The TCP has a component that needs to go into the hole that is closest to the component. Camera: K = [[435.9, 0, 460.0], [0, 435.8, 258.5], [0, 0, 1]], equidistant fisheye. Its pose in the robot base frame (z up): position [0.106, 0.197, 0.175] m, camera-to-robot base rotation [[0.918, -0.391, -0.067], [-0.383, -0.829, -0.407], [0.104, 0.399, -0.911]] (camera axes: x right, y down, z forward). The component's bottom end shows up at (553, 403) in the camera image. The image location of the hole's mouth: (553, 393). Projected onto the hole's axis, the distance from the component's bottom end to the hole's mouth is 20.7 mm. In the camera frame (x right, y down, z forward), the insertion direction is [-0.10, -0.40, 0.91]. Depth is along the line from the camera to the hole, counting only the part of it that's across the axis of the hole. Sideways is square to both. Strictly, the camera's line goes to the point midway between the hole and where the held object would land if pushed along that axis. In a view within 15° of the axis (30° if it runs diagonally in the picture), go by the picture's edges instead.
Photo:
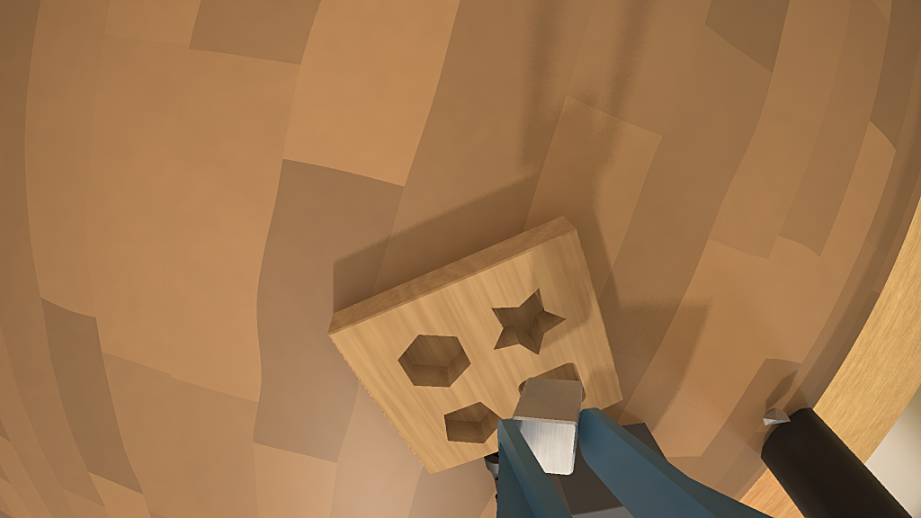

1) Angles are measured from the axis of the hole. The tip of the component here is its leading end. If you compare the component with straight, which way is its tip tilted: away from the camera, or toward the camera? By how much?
Away from the camera, 21.9 degrees
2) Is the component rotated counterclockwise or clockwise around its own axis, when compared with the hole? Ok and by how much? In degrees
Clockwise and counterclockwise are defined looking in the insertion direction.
clockwise, 19.8 deg
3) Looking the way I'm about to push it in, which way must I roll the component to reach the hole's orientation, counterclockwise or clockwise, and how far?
Counterclockwise, 19.8°.
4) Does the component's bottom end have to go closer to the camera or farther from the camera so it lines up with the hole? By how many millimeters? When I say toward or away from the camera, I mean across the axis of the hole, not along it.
farther, 14.4 mm
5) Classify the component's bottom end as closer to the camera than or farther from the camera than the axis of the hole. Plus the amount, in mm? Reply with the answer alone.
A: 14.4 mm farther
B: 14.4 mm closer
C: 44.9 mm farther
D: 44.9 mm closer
B
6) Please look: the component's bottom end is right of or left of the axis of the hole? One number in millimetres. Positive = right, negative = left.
-1.9
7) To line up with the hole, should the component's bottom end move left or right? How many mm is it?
right, 1.9 mm
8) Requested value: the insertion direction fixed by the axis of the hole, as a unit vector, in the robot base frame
[0.00, 0.00, -1.00]
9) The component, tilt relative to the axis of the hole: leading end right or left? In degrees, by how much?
right, 16.1 deg
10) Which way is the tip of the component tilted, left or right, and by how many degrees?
Right, 16.1 degrees
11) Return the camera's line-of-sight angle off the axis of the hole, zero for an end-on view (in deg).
45.0 deg
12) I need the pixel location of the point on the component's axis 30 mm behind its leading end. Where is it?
(545, 437)
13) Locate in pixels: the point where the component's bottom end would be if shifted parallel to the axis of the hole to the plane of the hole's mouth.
(542, 376)
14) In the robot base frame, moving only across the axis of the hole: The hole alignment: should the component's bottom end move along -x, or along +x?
+x
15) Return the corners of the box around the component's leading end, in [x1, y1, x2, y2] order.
[527, 378, 581, 426]
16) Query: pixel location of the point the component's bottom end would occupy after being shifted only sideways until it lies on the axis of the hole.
(564, 419)
